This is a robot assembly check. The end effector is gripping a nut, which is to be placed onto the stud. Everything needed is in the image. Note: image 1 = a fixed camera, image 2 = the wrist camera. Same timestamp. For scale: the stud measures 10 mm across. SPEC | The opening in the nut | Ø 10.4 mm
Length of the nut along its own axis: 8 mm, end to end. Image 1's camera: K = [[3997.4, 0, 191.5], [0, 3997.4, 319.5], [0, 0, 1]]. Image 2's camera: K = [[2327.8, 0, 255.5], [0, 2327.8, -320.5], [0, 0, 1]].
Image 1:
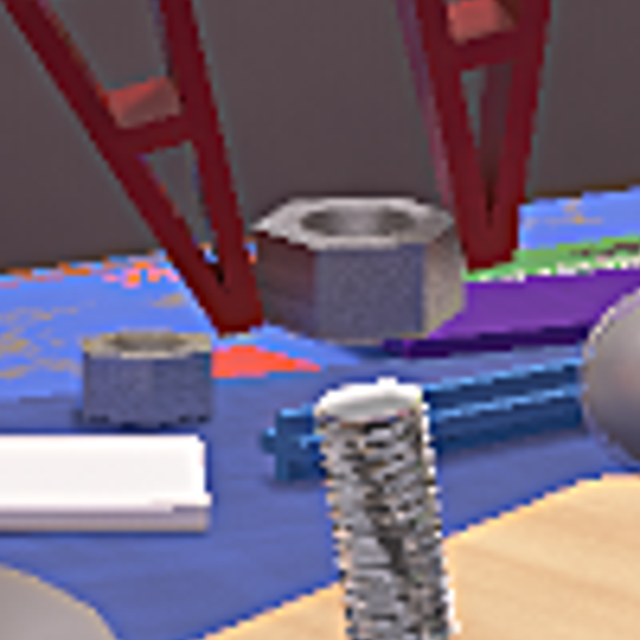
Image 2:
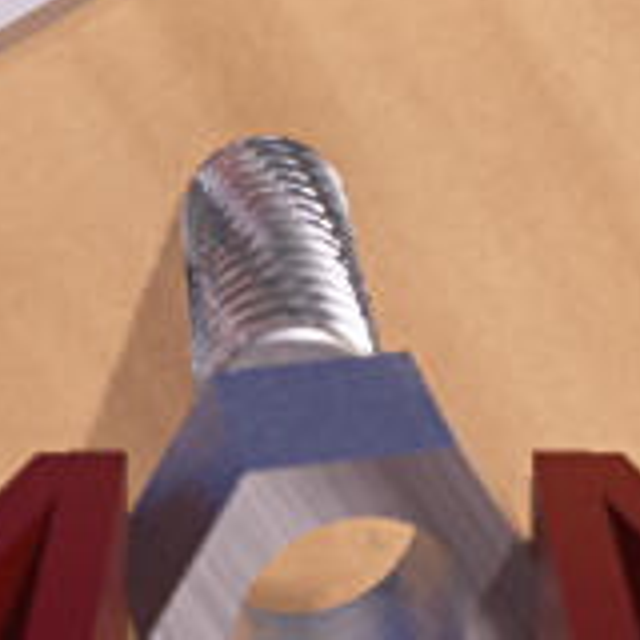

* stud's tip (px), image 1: x=369, y=399
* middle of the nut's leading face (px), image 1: x=358, y=316
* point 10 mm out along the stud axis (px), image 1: x=354, y=292
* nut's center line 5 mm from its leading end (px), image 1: x=358, y=260
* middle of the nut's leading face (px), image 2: x=310, y=513
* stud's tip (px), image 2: x=295, y=419
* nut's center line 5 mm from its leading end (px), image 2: x=334, y=578
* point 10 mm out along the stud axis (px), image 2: x=313, y=541
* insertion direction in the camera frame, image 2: [-0.06, -0.24, 0.97]
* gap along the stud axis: 7.8 mm
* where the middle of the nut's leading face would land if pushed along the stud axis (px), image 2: x=296, y=420
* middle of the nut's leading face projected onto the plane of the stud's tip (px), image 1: x=369, y=399
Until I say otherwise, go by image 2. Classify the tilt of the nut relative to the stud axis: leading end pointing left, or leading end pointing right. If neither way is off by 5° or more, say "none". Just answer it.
left
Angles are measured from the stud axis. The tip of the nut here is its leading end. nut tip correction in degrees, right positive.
8
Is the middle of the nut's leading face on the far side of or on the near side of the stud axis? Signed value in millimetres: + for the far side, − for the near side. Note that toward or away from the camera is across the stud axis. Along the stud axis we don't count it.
0.1
